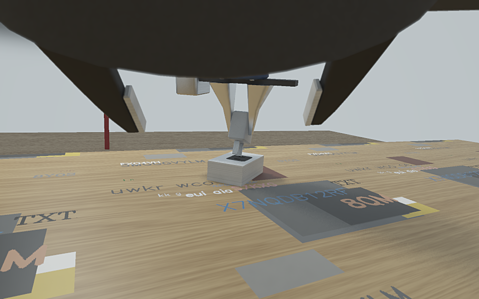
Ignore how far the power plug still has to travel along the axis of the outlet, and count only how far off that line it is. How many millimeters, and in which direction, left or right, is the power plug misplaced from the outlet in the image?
3.5 mm, left
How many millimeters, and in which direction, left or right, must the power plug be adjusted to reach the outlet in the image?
3.5 mm, right
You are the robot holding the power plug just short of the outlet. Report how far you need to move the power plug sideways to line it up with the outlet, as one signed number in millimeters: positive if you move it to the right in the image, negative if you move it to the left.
+3.5 mm
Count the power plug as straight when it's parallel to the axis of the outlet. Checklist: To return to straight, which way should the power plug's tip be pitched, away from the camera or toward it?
The tip should be pitched 19° away from the camera.
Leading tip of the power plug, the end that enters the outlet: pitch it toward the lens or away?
Away
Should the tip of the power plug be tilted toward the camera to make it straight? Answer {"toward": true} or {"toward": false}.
{"toward": false}
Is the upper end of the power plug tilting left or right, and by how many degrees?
Right, 7 degrees
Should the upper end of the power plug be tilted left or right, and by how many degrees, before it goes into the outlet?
Left, 7 degrees
